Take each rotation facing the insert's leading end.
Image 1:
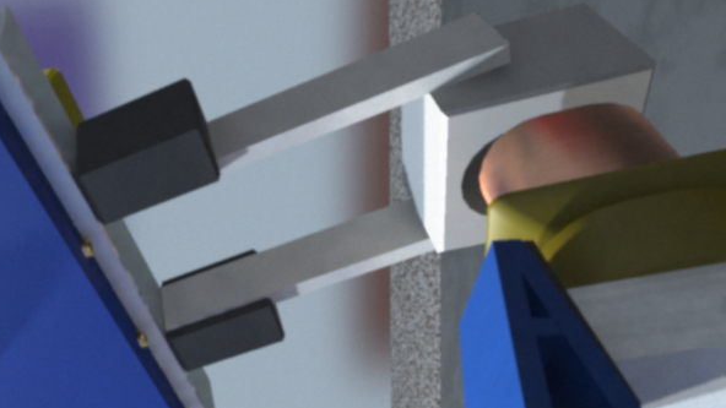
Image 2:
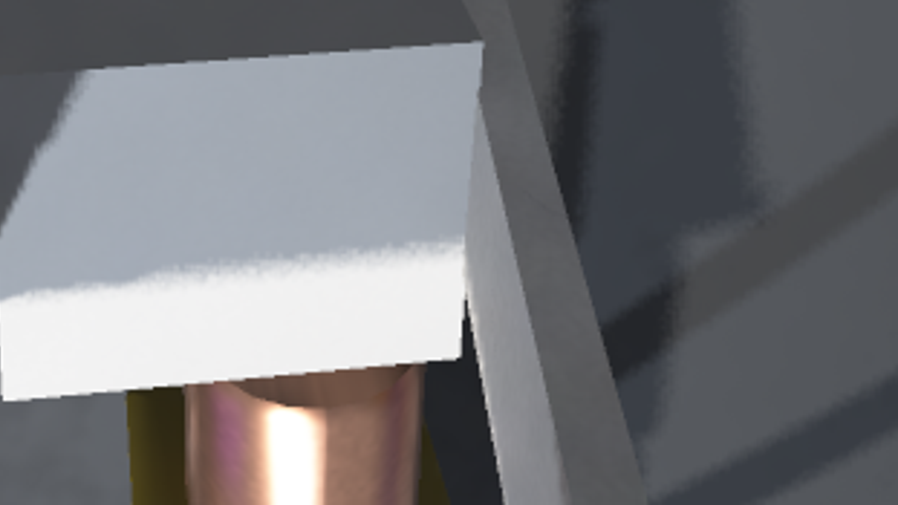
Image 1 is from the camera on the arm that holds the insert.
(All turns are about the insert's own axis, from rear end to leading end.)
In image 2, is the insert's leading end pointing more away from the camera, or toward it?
toward

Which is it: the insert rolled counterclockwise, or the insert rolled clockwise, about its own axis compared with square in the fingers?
clockwise
